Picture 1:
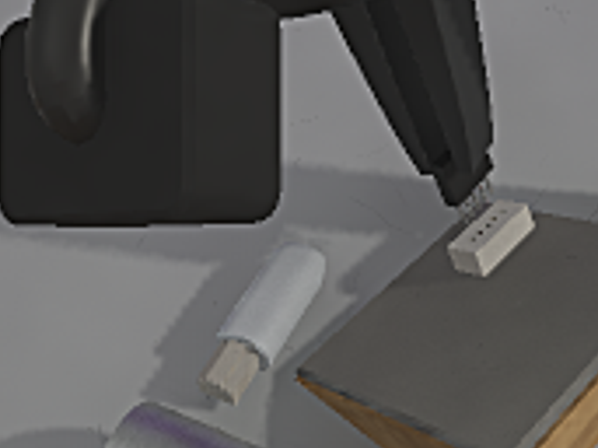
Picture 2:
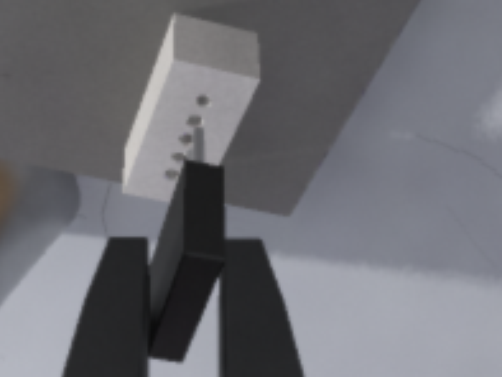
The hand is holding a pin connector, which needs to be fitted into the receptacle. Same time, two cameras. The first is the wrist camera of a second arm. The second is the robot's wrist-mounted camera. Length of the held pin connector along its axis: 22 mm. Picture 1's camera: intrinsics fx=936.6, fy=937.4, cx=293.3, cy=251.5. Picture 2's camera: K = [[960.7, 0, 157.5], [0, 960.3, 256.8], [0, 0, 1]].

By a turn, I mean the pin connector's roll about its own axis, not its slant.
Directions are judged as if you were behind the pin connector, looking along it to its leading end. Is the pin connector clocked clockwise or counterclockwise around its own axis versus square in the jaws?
Clockwise
